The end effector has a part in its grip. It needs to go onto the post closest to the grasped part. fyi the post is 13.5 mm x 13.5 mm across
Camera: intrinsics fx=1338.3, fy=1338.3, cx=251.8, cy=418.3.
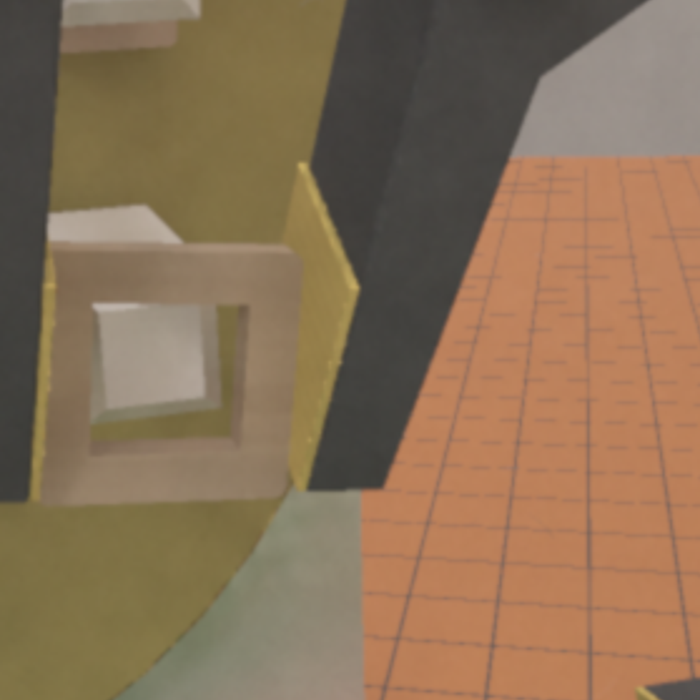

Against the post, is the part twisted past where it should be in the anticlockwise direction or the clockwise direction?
clockwise
